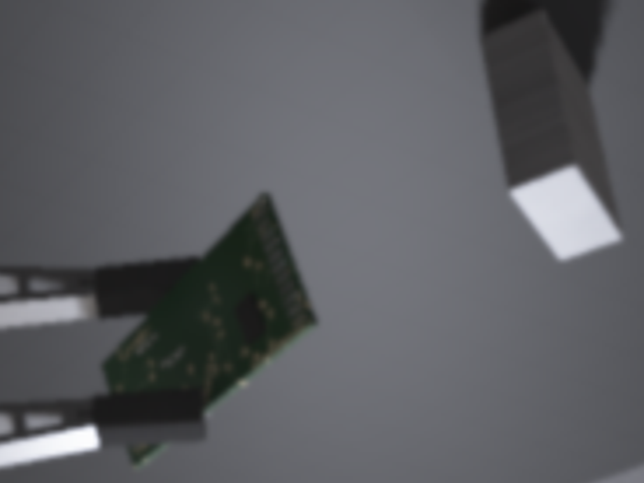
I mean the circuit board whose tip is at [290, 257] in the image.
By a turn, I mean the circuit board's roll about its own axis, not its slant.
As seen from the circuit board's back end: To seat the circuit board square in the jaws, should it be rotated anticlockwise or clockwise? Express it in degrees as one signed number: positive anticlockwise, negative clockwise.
19

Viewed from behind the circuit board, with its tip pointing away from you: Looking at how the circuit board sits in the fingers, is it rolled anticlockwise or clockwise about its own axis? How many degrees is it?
19° clockwise
